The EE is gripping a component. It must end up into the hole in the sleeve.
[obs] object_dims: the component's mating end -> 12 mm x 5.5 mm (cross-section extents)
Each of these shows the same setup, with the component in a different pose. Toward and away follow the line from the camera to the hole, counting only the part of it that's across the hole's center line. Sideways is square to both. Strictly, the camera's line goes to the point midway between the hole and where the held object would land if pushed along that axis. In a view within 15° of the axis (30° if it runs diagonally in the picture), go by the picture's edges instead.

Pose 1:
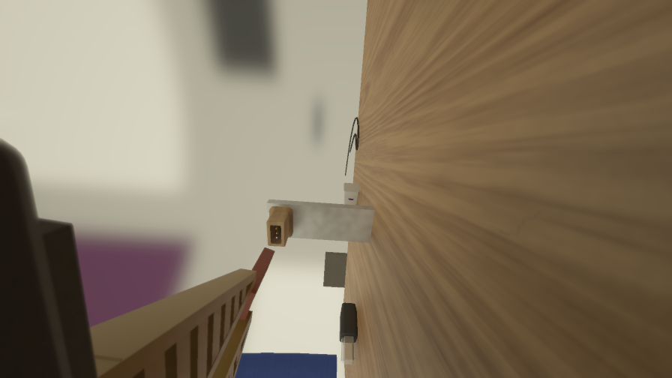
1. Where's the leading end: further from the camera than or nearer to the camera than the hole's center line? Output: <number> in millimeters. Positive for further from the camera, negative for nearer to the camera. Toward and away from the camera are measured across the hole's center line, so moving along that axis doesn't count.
0.1

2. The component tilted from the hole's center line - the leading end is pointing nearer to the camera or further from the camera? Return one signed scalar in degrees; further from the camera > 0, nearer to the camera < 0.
6

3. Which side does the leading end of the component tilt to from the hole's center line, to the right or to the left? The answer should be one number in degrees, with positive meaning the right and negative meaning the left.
2

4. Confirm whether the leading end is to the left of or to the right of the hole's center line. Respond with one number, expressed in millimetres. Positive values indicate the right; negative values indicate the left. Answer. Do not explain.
0.3

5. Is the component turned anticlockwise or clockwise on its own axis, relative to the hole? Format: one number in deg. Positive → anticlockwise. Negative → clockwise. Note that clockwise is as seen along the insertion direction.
-20
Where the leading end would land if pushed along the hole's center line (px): (276, 235)
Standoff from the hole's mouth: 19.9 mm

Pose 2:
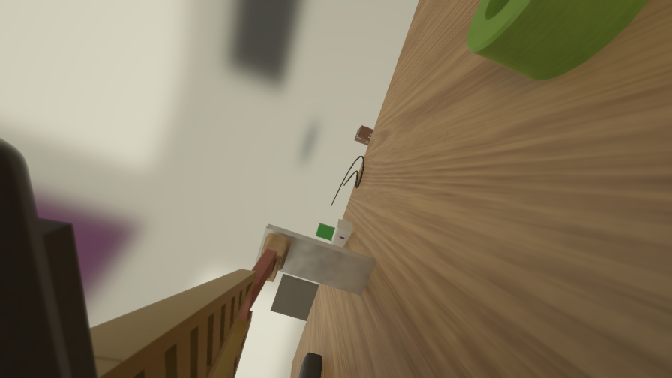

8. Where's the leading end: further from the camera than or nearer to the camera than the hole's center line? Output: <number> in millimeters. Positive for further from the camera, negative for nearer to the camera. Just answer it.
-6.2

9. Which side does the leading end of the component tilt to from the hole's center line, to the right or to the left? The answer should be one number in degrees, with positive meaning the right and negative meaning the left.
4

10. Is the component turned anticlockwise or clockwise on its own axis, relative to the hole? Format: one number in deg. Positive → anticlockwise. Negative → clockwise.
2
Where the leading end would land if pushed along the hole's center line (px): (270, 256)
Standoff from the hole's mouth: 2.3 mm

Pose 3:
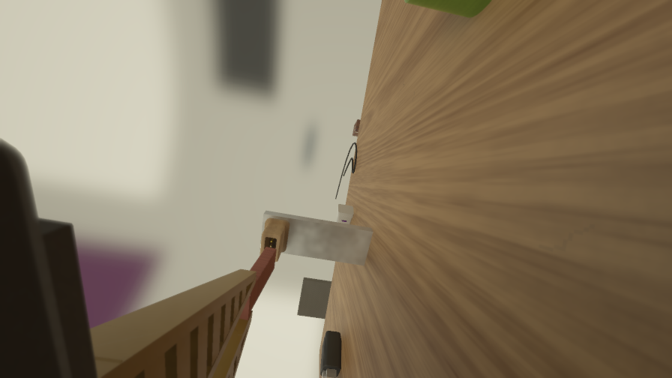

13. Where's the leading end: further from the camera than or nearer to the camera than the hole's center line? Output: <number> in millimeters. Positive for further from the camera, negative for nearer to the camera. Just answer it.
-3.1

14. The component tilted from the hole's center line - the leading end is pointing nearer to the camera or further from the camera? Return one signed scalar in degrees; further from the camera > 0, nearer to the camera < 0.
-3

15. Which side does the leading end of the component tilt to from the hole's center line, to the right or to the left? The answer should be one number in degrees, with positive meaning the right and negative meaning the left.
5

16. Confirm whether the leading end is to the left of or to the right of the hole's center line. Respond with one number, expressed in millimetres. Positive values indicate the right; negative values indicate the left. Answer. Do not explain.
2.3

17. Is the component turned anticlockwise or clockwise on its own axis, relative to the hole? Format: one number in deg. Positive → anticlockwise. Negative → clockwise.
0
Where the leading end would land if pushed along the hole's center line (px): (276, 245)
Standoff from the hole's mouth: 12.0 mm

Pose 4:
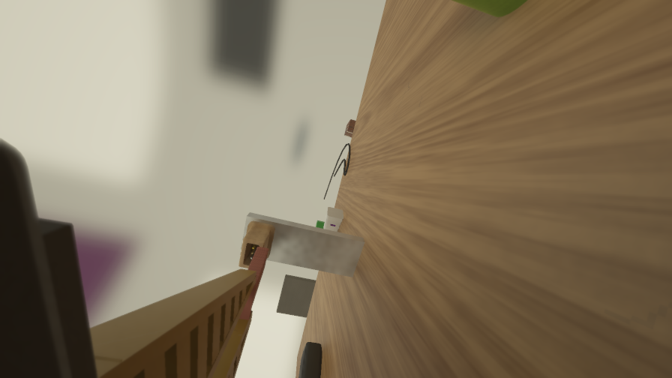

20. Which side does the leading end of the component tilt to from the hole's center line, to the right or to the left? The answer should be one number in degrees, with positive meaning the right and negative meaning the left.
-3

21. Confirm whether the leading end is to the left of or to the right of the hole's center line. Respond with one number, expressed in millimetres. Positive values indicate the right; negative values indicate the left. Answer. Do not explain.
4.8

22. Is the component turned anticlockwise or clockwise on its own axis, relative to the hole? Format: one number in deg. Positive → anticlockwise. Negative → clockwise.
0
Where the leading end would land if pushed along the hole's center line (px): (261, 257)
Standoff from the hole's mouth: 0.3 mm

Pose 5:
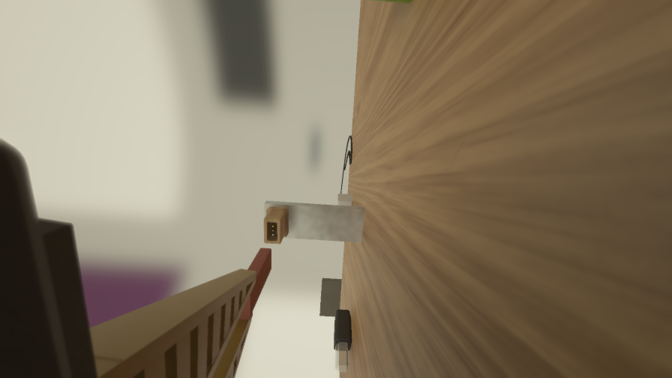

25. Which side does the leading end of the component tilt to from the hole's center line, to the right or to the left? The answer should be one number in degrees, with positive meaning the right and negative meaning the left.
0

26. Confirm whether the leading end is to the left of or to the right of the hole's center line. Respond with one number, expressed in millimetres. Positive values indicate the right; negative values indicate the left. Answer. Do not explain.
3.9

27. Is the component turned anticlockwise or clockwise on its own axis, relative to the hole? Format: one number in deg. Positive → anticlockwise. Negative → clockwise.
0
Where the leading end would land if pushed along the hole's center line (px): (279, 232)
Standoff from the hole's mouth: 27.6 mm
